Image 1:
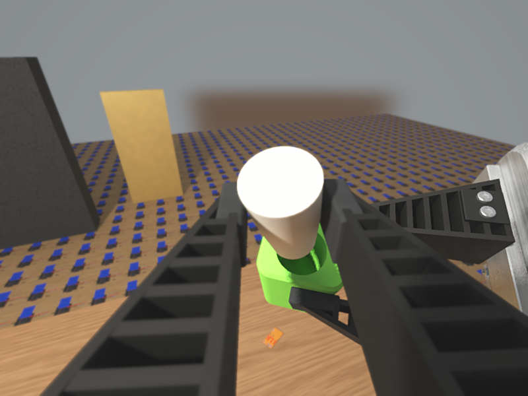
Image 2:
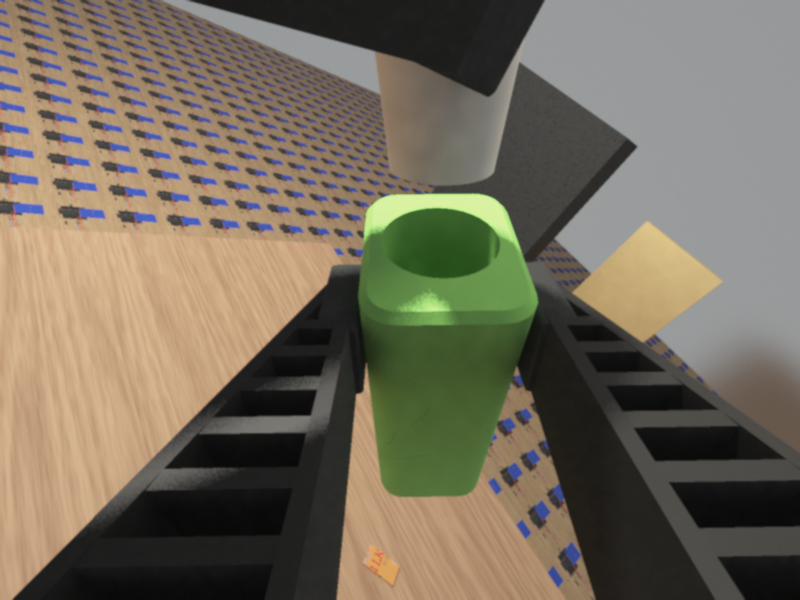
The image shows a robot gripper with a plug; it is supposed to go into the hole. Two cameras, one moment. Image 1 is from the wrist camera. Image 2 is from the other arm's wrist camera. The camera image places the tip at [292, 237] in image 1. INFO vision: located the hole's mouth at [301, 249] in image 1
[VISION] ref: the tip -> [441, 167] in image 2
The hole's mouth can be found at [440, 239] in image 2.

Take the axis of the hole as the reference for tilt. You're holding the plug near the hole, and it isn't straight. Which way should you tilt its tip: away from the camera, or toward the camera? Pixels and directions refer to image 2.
away
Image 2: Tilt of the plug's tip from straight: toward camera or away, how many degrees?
Toward, 8°
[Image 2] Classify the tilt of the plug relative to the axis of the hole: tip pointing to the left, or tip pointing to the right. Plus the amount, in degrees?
1 deg right
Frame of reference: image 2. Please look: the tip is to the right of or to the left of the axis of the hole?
left
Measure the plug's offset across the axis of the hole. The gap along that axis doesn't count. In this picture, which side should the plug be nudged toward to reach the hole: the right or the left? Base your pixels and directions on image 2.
It should be nudged toward the right.
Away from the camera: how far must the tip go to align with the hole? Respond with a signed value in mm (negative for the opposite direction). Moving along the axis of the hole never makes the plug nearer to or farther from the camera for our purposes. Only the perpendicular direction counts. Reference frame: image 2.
-4.7
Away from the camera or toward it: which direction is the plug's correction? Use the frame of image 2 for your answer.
Toward the camera.
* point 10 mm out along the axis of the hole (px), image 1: [303, 241]
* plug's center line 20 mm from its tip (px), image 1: [287, 215]
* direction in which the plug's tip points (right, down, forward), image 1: [0.18, 0.52, 0.83]
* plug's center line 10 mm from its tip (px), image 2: [444, 109]
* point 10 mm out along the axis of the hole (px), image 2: [443, 195]
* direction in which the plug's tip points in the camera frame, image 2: [0.01, 0.80, 0.60]
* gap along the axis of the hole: 13.3 mm
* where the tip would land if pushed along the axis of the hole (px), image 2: [437, 226]
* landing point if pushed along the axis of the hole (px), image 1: [291, 247]
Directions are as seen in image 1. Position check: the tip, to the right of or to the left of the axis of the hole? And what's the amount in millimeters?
4.8 mm left
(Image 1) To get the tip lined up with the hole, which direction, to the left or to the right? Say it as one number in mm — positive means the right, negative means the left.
4.8
